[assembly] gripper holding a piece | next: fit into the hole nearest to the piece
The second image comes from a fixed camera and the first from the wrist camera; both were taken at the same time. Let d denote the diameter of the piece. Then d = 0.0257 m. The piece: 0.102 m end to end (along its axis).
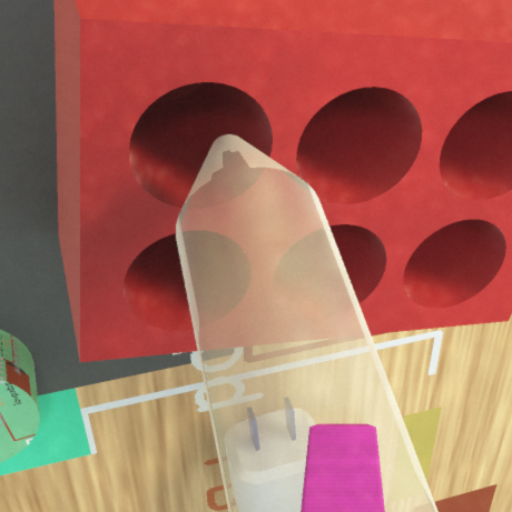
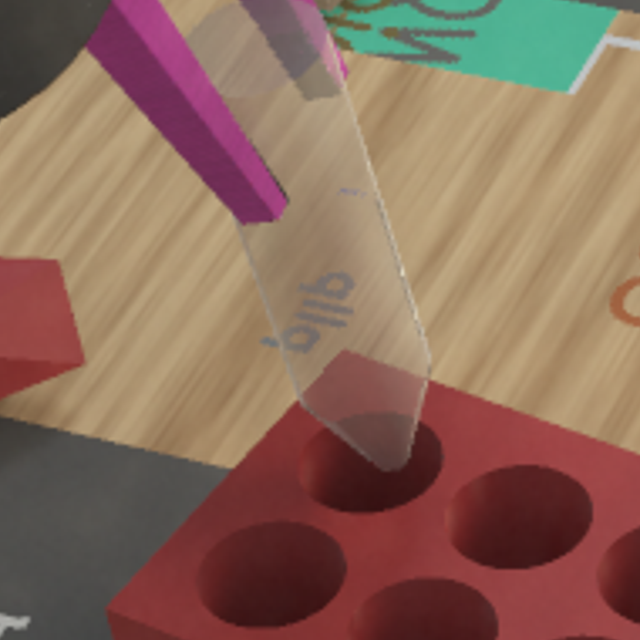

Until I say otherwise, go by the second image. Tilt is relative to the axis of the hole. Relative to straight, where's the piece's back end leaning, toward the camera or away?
It's leaning toward the camera.

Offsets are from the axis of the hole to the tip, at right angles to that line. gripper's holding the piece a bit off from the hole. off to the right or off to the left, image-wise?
to the right

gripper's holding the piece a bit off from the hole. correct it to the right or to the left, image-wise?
to the left

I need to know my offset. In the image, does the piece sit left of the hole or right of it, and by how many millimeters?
Right of it, 4.1 mm

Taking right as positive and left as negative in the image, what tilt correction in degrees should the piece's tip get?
-6.1°

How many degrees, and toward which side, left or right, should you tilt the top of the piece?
6.1 degrees, right

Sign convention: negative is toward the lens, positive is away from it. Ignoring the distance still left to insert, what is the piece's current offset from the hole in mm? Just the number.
-2.0

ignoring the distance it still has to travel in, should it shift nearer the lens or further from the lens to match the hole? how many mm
further from the lens, 2.0 mm
